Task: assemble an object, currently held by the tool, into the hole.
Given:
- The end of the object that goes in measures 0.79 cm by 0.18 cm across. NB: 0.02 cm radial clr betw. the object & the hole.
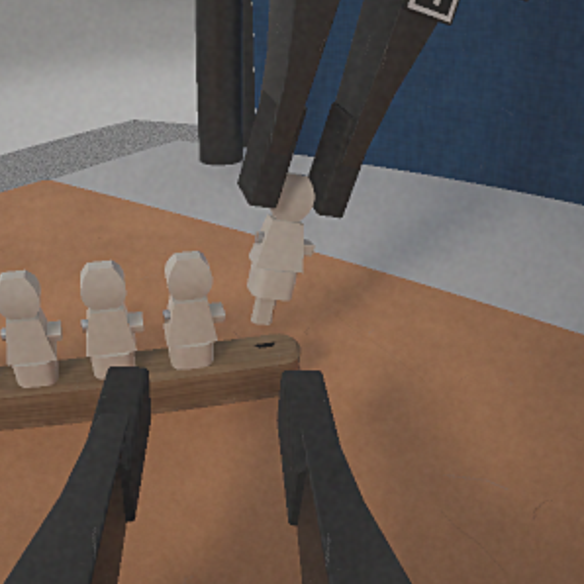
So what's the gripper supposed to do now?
Swing the object's back end 8° to the left and 18° nearer to the camera, pivoting on its tip. Twist it 2° anticlockwise, as seen from its back end. Move the object 1.9 mm to the right and 3.9 mm nearer to the camera. Then slide it straight in.
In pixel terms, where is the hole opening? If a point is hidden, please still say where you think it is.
(265, 345)
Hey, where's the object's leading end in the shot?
(261, 323)
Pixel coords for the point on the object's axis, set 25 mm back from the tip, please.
(277, 257)
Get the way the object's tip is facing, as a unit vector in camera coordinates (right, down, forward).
[-0.17, 0.92, 0.35]
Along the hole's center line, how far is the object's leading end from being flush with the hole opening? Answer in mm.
6.8 mm
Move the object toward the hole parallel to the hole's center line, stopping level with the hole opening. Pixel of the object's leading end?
(260, 337)
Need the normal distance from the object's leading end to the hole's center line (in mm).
4.3
